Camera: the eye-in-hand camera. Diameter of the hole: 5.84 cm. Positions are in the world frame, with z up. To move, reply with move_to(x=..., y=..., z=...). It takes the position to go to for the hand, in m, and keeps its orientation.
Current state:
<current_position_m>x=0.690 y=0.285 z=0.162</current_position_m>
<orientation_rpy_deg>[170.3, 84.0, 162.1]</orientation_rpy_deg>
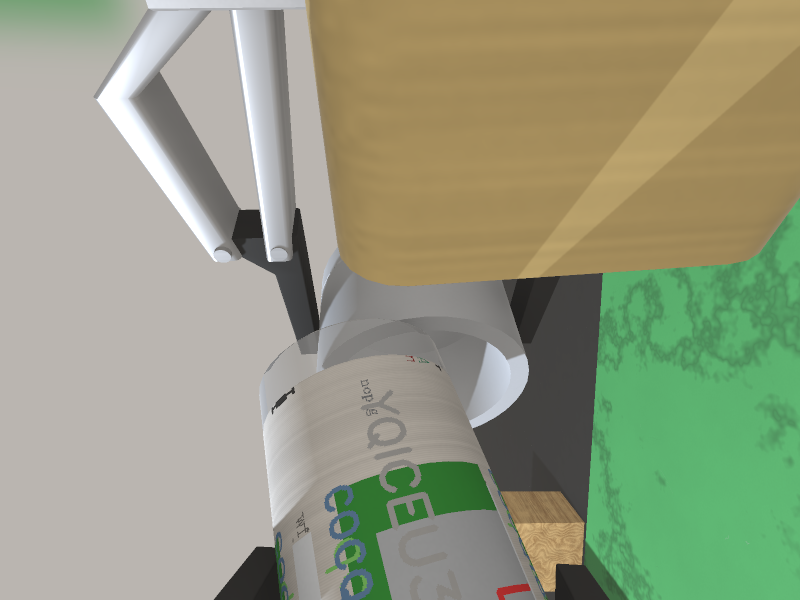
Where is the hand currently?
x=0.690 y=0.285 z=0.162
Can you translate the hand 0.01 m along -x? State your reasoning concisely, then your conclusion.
Now at x=0.690 y=0.285 z=0.162
Move by x=-0.010 y=0.000 z=0.000
x: 0.690 - 0.010 = 0.680
y: 0.285 + 0.000 = 0.285
z: 0.162 + 0.000 = 0.162
=> move_to(x=0.680, y=0.285, z=0.162)
